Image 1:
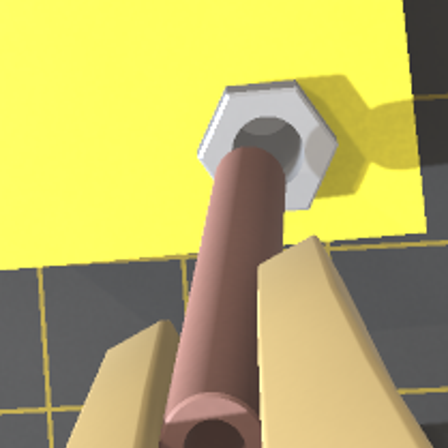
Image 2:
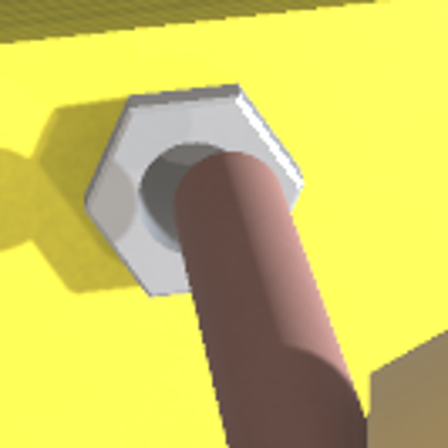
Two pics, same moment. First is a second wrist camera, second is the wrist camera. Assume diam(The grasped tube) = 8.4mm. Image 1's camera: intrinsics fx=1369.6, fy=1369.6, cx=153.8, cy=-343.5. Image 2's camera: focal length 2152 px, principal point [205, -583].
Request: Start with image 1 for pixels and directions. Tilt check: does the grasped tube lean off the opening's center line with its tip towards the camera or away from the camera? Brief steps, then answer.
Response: If it were straight, the grasped tube would be seen about 20° from end-on
It's seen about 18° from end-on
Its tail end leans 20 - 18 = 2° towards the camera, so its tip points away from the camera
Answer: away

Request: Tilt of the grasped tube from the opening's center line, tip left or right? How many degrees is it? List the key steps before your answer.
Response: Tip at [250, 182]
50 mm back along its center line: [223, 388]
If it were straight, that would be at [272, 411]
The difference has a component of 46.3 px left
At about 12.38 px/mm, that's 46.3 / 12.38 = 3.7 mm
Its tail end leans asin(3.7 / 50) = 4° that way, so its tip points right
Answer: 4 degrees right

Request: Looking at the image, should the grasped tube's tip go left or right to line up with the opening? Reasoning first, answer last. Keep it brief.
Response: Tip at [250, 182], opening at [268, 152]
Gap along the axis ≈ 5.8 mm
Pushed straight in, it lands at [248, 165]
Its miss has a component of 21.1 px left
Scale that way ≈ 8.25 px/mm
Offset = 21.1 / 8.25 = 2.6 mm
Answer: right

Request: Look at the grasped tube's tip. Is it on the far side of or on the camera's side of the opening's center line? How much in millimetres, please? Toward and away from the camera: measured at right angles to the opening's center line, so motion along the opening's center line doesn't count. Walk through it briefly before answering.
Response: Image 1: tip at [250, 182], opening at [268, 152]
Image 2: tip at [228, 206], opening at [194, 198]
Let g be the gap along the axis, d the offset away from image 1's camera, and s the offset to the right in image 1
s ≈ -2.6 mm
In image 1 it looks 3.0 mm out along the axis: 0.33 g + 0.94 d + 0.02 s = 3.0
In image 2 it looks 0.8 mm out along the axis: 0.36 g - 0.93 d + 0.04 s = 0.8
Solving: g = 5.7 mm, d = 1.2 mm
Answer: 1.2 mm to the far side
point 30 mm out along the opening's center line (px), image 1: [282, 257]
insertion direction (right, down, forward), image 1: [0.03, 0.01, 1.00]
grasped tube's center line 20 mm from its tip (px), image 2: [266, 332]
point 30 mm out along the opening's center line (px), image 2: [208, 377]
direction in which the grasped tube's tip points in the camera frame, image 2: [-0.11, -0.05, 0.99]
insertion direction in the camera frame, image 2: [-0.03, -0.01, 1.00]
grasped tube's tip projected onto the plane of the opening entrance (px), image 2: [225, 178]
